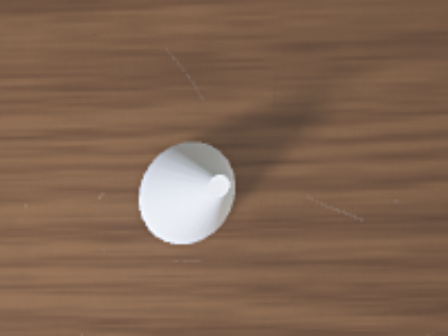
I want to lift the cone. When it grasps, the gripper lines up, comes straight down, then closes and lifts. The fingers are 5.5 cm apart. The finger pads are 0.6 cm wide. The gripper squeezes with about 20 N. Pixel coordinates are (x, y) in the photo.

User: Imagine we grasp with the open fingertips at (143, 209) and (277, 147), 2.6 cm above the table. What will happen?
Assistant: It's held firmly, and lifts cleanly.
